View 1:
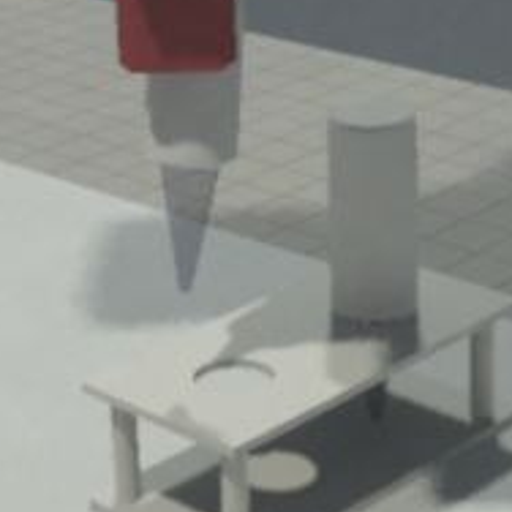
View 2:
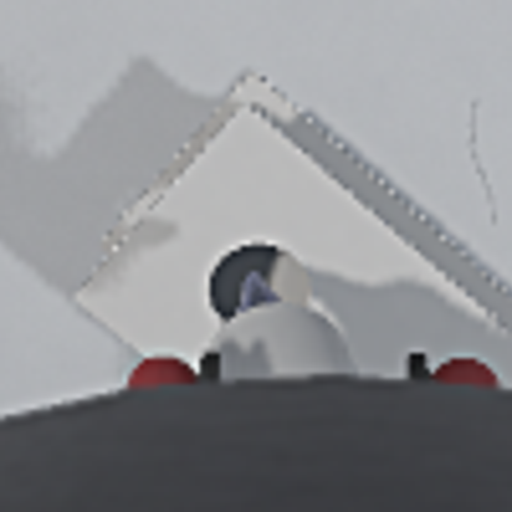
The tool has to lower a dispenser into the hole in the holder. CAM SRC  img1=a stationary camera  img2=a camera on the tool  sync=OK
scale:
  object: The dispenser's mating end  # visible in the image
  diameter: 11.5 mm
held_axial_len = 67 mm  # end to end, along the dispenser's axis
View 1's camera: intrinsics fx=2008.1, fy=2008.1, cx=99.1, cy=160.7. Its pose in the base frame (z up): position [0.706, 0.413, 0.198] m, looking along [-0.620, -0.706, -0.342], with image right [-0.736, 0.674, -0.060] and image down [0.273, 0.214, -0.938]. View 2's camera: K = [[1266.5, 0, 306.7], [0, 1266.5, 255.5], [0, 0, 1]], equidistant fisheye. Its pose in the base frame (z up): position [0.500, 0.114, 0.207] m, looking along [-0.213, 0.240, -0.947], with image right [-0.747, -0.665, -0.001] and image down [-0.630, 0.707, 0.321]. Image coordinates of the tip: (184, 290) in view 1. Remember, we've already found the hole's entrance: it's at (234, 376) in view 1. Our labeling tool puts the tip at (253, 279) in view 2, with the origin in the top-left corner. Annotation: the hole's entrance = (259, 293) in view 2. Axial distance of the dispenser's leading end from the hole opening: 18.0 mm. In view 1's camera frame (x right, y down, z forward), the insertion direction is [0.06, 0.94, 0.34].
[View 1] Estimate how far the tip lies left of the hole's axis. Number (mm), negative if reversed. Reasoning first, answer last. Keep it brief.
Tip at (184, 290), hole at (234, 376)
Gap along the axis ≈ 18.0 mm
Pushed straight in, it lands at (189, 377)
Its miss has a component of 45.0 px left
Scale that way ≈ 5.24 px/mm
Offset = 45.0 / 5.24 = 8.6 mm
=> 8.6
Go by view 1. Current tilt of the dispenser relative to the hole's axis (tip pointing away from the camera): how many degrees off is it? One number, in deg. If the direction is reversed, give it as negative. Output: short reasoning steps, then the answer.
If it were straight, the dispenser would be seen about 66° from end-on
It's seen about 74° from end-on
Its tail end leans 74 - 66 = 8° farther from the camera, so its tip points closer to the camera
=> -8
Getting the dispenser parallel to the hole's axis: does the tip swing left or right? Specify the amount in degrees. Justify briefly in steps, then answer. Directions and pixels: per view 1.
Tip at (184, 290)
30 mm back along its center line: (191, 134)
If it were straight, that would be at (177, 140)
The difference has a component of 13.8 px right
At about 5.44 px/mm, that's 13.8 / 5.44 = 2.5 mm
Its tail end leans asin(2.5 / 30) = 5° that way, so its tip points left
=> 5° right
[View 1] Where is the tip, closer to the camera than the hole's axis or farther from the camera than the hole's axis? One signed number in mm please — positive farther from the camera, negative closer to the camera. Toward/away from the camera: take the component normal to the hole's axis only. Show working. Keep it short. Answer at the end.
View 1: tip at (184, 290), hole at (234, 376)
View 2: tip at (253, 279), hole at (259, 293)
Let g be the gap along the axis, d the offset away from view 1's camera, and s the offset to the right in view 1
s ≈ -8.6 mm
In view 1 it looks 16.4 mm out along the axis: 0.9 g + 0.44 d + 0.01 s = 16.4
In view 2 it looks -1.0 mm across the axis (right is positive): 0.98 d + 0.18 s = -1.0
Solving: g = 18.0 mm, d = 0.6 mm
=> 0.6
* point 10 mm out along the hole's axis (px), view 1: (232, 328)
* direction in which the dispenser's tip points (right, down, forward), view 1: [-0.03, 0.98, 0.21]
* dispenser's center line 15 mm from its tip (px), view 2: (265, 328)
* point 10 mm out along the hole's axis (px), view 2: (257, 317)
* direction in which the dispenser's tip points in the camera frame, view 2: [-0.14, -0.39, 0.91]
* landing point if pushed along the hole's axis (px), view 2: (258, 239)
